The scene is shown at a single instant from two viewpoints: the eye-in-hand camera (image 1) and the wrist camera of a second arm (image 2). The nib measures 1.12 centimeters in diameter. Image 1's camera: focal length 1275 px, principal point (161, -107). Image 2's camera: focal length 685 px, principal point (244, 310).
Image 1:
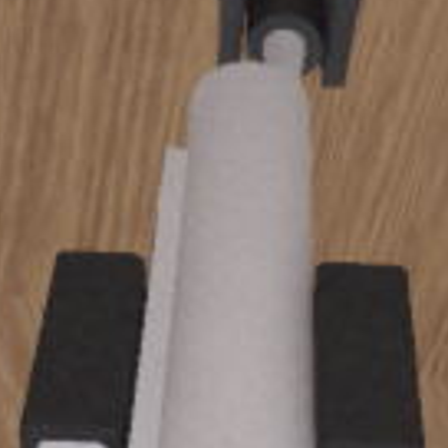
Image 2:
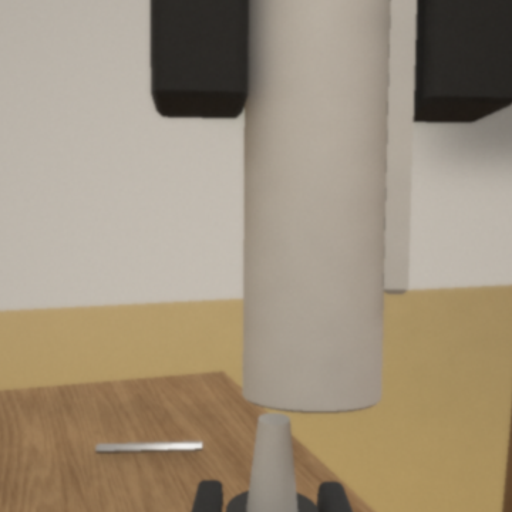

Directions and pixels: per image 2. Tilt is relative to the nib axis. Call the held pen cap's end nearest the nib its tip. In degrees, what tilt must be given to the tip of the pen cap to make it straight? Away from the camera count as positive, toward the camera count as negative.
+8°
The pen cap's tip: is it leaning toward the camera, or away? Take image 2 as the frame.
toward
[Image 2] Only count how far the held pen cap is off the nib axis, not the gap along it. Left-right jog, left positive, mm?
3.9 mm
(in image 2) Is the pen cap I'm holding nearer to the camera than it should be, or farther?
It's farther than it should be.
